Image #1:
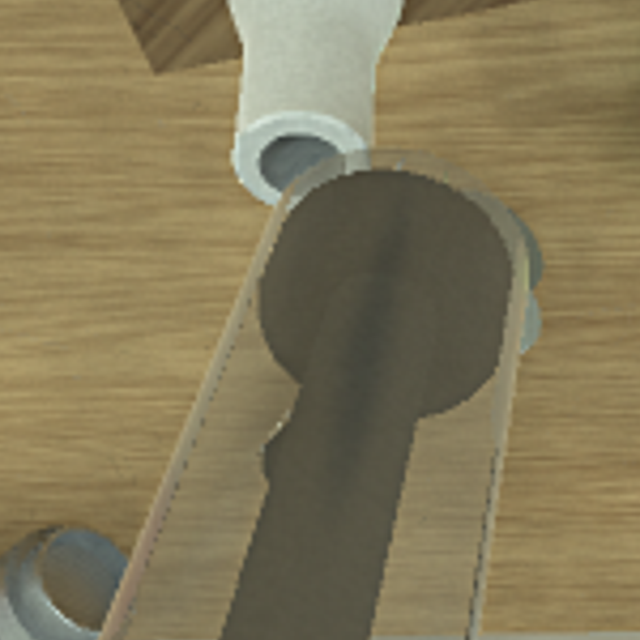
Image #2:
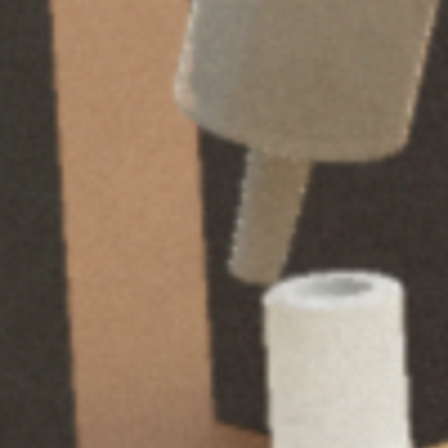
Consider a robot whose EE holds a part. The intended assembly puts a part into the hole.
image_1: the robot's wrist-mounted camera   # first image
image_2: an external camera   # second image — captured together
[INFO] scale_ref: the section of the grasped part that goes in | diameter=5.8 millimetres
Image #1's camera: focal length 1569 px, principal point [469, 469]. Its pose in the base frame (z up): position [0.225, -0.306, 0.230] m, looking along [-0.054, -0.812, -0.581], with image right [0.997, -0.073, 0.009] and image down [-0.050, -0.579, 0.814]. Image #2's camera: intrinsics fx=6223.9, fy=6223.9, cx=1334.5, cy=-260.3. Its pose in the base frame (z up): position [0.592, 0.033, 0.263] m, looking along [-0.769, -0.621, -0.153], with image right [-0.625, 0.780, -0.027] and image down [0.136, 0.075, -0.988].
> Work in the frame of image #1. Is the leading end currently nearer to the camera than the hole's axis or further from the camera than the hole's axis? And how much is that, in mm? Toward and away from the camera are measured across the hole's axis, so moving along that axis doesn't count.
3.8 mm nearer
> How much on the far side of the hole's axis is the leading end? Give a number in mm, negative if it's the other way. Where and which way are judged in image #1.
-3.8
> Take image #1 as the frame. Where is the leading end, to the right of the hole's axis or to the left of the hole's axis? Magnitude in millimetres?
10.7 mm right
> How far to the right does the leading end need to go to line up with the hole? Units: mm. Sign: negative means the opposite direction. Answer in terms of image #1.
-10.7
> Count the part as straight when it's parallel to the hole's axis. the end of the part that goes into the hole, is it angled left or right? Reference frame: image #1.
right
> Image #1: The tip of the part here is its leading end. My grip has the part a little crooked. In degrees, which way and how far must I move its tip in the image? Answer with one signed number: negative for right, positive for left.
7.9°
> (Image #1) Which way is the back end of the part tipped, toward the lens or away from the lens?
Toward the lens
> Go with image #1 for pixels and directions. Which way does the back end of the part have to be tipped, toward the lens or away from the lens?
Away from the lens
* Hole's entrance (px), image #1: [302, 166]
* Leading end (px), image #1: [421, 174]
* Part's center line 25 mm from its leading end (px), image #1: [378, 331]
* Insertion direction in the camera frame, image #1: [-0.01, -0.81, 0.58]
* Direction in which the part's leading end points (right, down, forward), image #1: [0.11, -0.63, 0.77]
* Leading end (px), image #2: [254, 273]
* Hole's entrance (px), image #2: [332, 288]
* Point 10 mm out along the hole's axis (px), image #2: [326, 185]
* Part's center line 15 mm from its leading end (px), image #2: [288, 125]
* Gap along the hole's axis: 4.0 mm
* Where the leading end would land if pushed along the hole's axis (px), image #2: [257, 315]
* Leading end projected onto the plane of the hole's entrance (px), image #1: [421, 142]
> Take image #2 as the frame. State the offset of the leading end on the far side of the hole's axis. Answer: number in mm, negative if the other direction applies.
-8.9
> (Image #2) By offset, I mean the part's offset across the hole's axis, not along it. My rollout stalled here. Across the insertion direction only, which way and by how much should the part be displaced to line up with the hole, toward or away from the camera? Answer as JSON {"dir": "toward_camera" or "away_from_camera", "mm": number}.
{"dir": "away_from_camera", "mm": 8.9}
